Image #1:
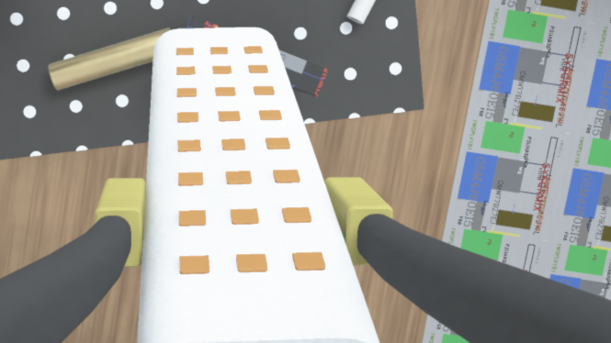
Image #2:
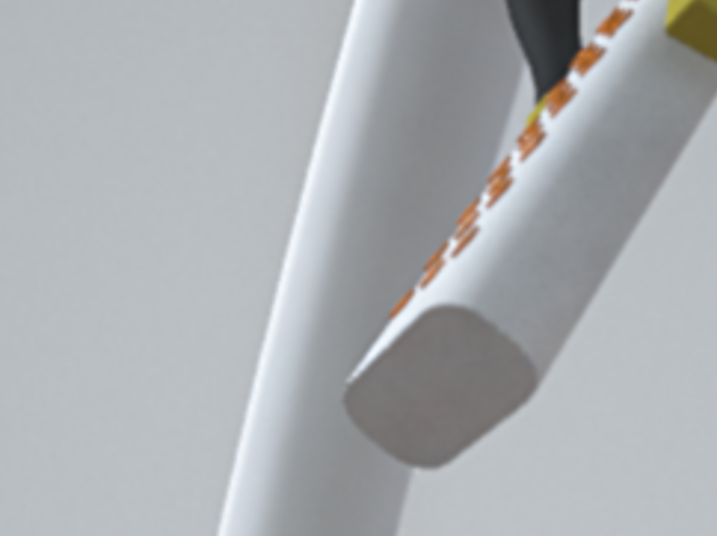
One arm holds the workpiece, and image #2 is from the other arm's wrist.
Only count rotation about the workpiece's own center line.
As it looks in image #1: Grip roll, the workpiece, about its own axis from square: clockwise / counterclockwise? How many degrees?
1.7 degrees counterclockwise

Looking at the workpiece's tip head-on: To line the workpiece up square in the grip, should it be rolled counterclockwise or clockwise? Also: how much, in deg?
1.7 degrees counterclockwise

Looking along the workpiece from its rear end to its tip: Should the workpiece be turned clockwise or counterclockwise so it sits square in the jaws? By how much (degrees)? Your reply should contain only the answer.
1.7 degrees clockwise
